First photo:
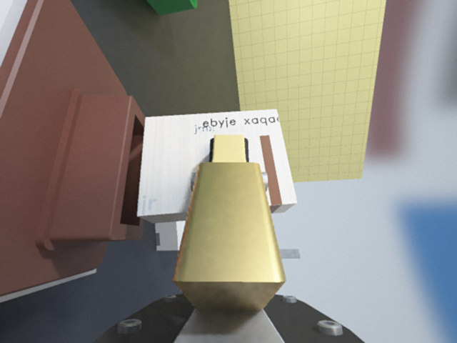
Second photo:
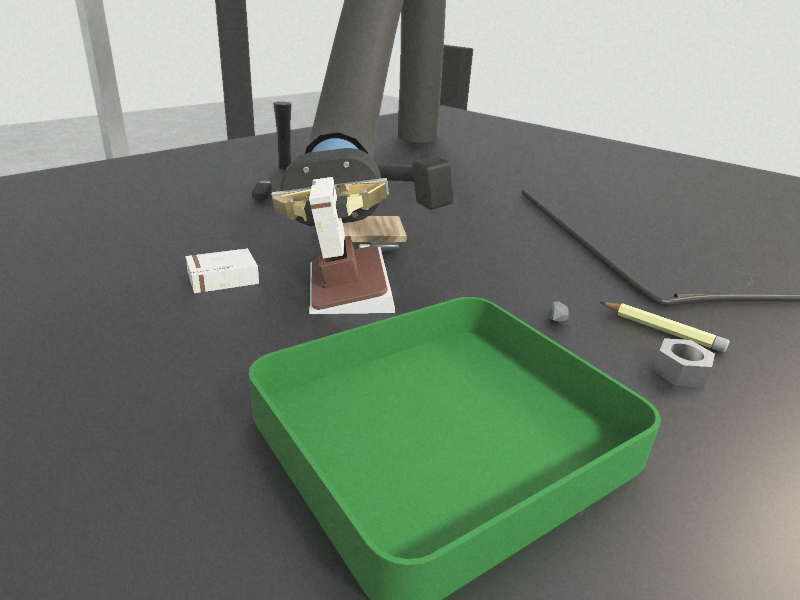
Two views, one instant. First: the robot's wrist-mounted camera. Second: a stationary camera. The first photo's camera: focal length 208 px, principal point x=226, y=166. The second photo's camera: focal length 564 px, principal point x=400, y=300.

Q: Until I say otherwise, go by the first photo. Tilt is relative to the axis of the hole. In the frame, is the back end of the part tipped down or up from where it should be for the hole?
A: up

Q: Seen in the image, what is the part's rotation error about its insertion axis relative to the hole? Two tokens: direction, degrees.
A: clockwise 5
